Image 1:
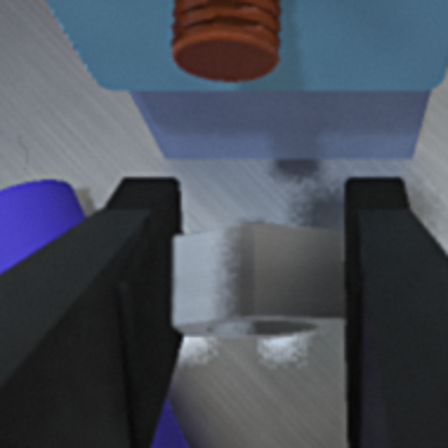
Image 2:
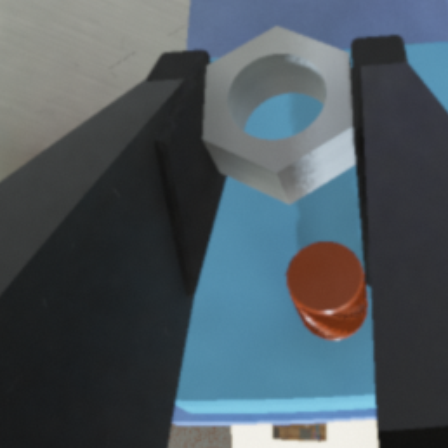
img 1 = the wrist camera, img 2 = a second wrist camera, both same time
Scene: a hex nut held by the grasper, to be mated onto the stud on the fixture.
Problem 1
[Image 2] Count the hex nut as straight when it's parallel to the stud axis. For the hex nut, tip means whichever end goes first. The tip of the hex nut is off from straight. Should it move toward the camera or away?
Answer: away
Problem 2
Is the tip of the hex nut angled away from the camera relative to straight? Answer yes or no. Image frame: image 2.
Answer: no
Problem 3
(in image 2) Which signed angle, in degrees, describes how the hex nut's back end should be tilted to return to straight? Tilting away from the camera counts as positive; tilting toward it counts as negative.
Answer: -2°
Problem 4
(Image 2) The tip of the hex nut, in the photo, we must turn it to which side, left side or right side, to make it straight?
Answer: left
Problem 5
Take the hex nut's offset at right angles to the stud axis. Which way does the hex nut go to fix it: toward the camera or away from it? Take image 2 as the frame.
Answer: Toward the camera, 16.4 mm.
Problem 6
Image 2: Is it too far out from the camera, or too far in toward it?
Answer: Too far out from the camera, 16.4 mm.
